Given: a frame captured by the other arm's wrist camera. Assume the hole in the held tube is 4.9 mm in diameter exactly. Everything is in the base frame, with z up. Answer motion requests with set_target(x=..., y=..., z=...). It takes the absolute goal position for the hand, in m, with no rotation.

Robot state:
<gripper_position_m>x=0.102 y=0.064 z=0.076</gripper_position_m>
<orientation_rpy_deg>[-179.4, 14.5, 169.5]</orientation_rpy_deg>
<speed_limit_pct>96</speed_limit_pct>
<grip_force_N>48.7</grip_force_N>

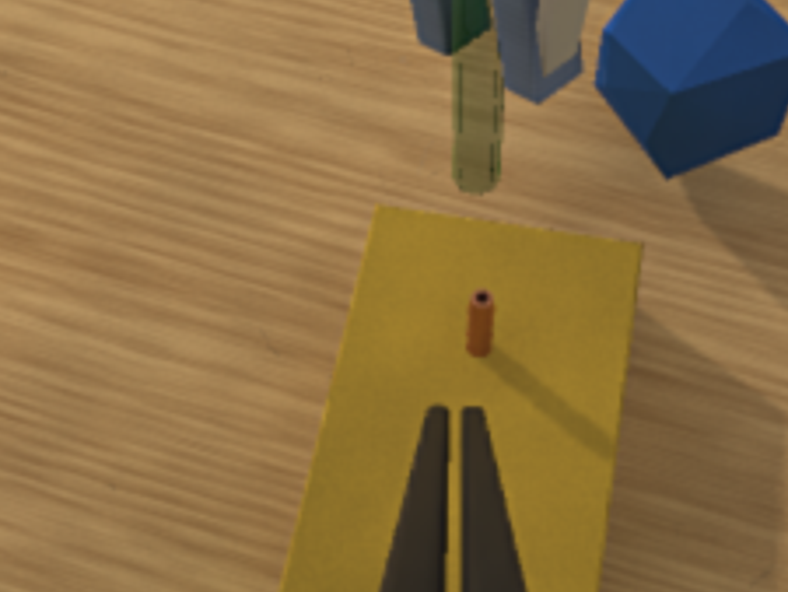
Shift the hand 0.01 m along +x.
set_target(x=0.112, y=0.064, z=0.076)
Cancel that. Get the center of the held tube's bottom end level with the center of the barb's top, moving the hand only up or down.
set_target(x=0.102, y=0.064, z=0.058)
